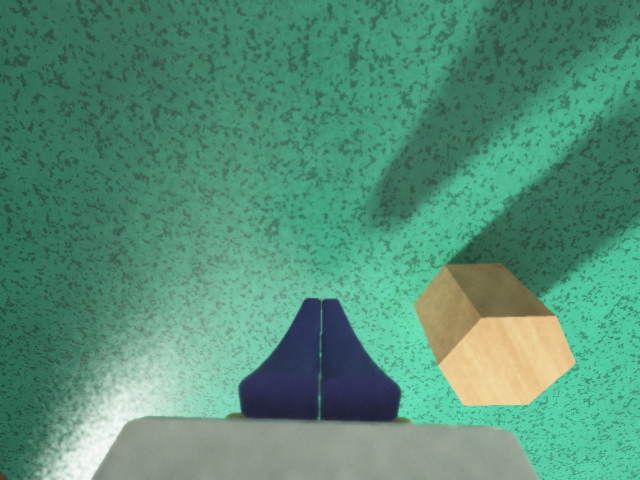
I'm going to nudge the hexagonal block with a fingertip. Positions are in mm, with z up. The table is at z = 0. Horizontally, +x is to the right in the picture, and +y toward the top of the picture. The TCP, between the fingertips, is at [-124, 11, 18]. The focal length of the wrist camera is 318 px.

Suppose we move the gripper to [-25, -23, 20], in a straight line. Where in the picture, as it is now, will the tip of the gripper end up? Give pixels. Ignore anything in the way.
[557, 385]

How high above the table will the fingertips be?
20 mm

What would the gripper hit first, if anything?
The hexagonal block

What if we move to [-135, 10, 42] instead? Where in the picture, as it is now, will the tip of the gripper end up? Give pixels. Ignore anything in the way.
[283, 360]

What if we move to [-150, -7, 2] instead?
[262, 321]

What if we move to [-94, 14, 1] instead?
[390, 284]

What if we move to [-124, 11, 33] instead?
[320, 340]

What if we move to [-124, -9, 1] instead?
[321, 326]
